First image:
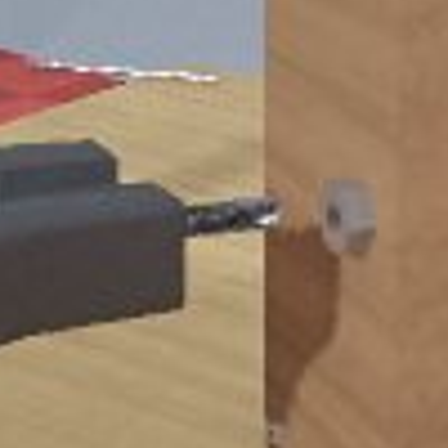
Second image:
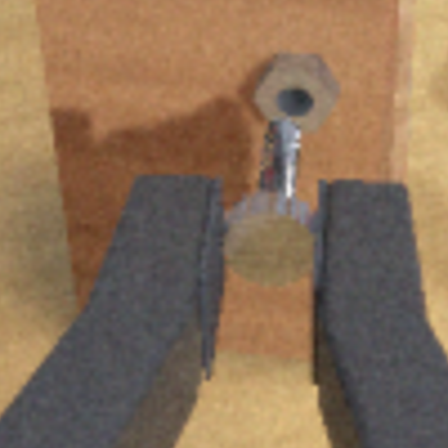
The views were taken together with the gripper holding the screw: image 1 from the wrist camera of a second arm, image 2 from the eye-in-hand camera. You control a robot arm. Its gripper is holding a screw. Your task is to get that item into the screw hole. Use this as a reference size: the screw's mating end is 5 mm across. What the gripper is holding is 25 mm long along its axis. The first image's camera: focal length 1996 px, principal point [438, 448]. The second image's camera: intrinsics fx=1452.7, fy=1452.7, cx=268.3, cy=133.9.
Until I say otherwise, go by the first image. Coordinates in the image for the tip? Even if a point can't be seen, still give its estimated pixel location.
[273, 212]

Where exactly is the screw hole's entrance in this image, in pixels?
[333, 218]

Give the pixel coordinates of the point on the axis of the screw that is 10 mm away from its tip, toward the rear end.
[213, 219]

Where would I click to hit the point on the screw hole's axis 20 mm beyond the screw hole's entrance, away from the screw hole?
[210, 234]

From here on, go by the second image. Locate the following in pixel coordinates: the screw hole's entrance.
[294, 101]

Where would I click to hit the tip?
[283, 131]

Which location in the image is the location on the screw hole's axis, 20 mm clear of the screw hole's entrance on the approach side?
[271, 191]

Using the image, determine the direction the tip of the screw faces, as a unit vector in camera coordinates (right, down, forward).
[0.07, -0.57, 0.82]

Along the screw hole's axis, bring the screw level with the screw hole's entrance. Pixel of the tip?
[294, 88]

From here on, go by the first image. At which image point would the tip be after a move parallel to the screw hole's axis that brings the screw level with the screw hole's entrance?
[333, 204]

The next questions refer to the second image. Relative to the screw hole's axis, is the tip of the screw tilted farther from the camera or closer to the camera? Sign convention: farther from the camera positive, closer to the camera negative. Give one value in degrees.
+4

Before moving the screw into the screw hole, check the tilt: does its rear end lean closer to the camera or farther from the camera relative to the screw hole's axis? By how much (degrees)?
Closer, 4 degrees

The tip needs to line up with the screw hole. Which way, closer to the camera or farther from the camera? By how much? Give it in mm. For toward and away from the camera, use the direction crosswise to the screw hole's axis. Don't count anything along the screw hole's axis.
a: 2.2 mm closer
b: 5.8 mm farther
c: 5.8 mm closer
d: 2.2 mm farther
d

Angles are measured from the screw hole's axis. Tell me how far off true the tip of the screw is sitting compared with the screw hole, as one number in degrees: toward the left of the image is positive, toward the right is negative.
5°

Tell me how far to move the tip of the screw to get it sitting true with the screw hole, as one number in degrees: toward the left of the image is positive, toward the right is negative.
-5°

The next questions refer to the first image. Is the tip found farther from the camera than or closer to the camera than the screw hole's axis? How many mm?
Closer, 0.8 mm
